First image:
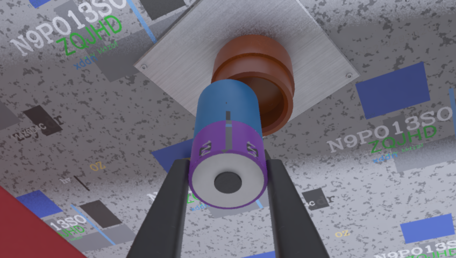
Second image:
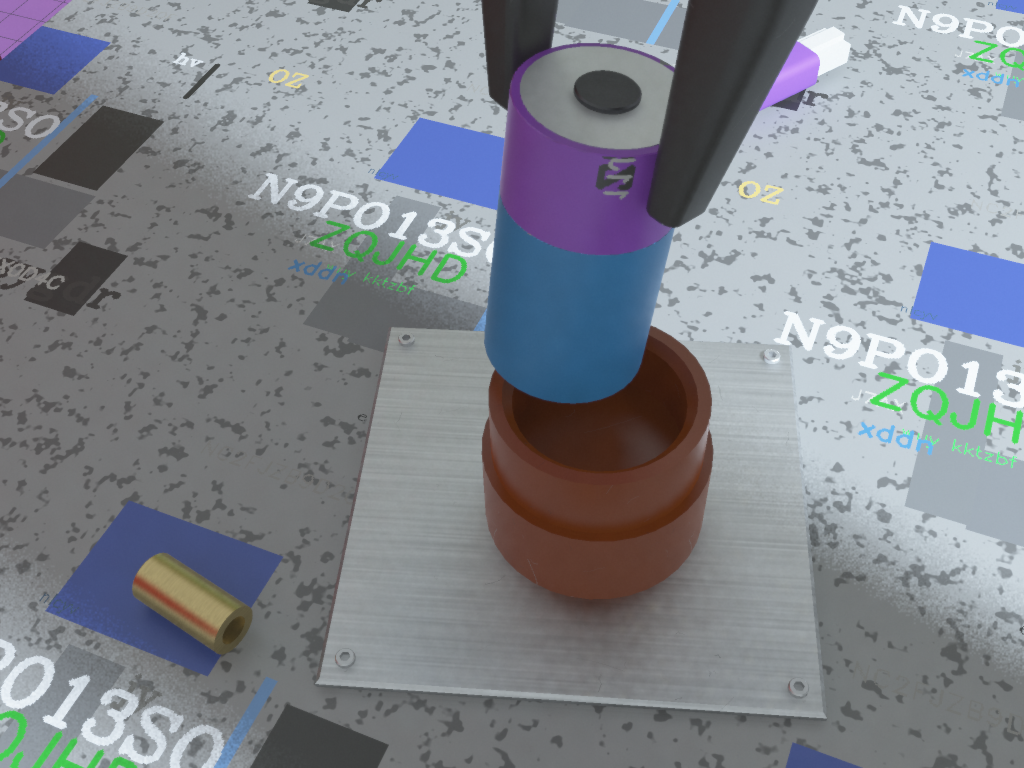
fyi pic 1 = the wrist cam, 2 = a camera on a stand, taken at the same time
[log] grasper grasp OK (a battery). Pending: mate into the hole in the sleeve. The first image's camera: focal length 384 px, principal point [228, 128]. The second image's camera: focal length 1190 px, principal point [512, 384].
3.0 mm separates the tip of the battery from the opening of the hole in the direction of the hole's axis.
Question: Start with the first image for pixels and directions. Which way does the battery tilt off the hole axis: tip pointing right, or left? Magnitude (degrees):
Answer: 3 deg left
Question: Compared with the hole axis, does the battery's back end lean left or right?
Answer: right
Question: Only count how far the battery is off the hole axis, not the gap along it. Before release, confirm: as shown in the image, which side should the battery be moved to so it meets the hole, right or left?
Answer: Right
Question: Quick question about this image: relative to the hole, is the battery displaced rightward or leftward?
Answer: It's displaced leftward.
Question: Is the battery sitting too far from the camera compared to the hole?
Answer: No
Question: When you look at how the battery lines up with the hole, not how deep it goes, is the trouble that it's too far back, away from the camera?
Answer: No
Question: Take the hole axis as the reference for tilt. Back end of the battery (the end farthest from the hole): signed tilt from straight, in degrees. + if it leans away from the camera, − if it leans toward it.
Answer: -6°
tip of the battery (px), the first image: [227, 106]
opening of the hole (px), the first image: [251, 106]
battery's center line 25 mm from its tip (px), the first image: [227, 132]
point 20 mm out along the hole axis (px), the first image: [251, 130]
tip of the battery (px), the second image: [563, 344]
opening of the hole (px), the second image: [599, 394]
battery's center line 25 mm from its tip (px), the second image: [579, 254]
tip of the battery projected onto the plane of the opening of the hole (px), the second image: [563, 354]
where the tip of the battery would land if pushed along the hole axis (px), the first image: [228, 102]
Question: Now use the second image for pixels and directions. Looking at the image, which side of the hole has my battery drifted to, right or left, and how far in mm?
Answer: Left, 7.8 mm
